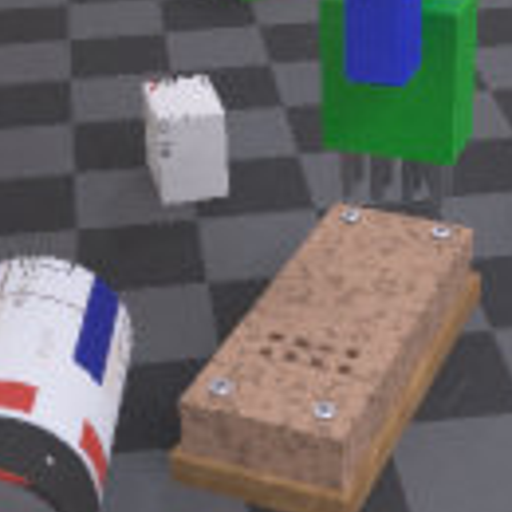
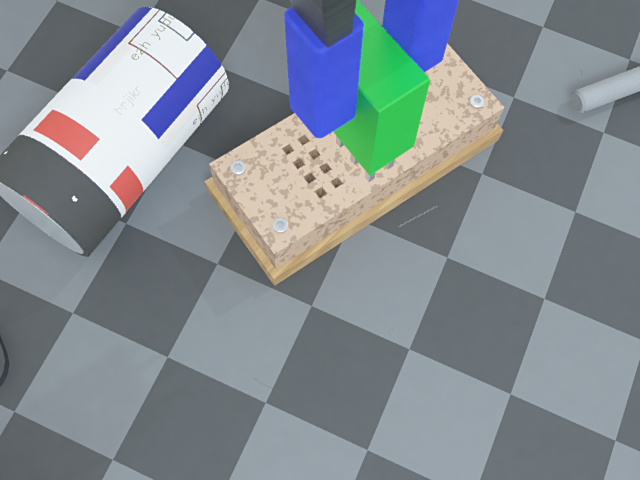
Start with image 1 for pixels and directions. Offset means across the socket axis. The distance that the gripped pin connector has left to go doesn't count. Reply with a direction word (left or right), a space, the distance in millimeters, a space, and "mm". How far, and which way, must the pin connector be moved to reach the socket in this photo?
left 15.1 mm
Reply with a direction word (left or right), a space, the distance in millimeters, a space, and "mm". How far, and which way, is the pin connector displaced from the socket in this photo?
right 15.1 mm
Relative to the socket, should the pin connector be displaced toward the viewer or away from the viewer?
Away from the viewer
